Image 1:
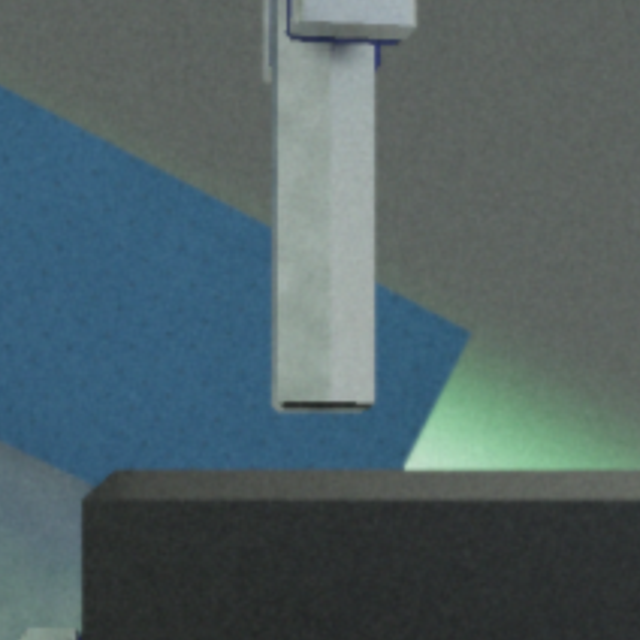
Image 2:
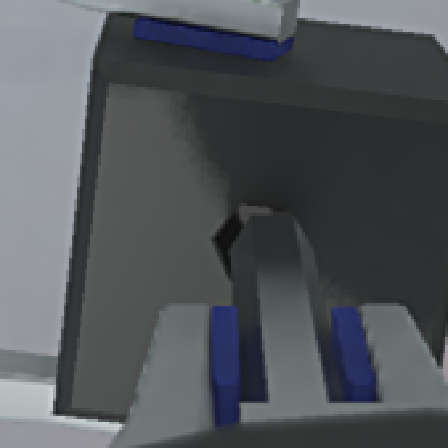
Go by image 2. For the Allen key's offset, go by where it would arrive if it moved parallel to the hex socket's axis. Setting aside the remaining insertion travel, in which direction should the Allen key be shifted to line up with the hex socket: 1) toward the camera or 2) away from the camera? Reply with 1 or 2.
2
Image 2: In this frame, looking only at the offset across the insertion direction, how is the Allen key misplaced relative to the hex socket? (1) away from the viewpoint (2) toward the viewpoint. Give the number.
2
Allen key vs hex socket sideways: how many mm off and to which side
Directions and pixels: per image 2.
1.3 mm, right
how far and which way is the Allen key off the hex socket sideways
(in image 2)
1.3 mm right
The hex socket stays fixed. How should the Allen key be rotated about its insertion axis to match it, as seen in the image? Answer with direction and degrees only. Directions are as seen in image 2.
clockwise 7.2 degrees
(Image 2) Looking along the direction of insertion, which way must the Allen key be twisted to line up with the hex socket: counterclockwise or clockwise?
clockwise
